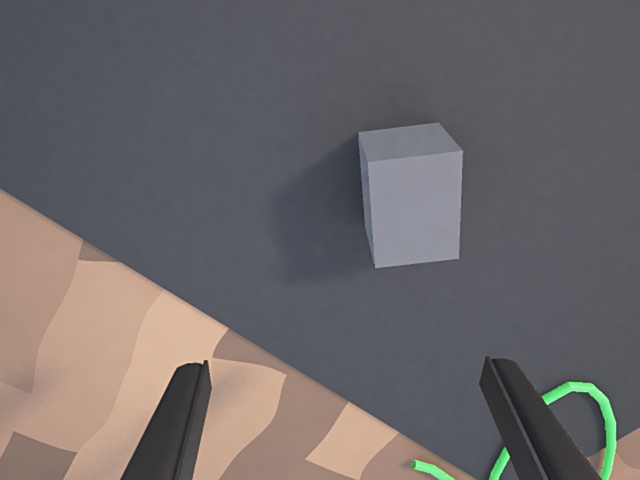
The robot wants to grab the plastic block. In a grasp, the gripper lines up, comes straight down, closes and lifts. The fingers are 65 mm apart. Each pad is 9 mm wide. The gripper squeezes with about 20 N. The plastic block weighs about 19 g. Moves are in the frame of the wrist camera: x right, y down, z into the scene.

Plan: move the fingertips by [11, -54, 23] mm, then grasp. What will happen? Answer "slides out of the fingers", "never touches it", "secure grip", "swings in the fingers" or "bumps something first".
secure grip

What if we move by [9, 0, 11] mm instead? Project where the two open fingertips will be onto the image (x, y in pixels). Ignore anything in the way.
[253, 361] and [499, 358]

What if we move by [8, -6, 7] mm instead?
[247, 342] and [502, 339]

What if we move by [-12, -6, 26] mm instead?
[191, 329] and [412, 326]

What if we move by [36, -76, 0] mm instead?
[362, 52] and [631, 53]
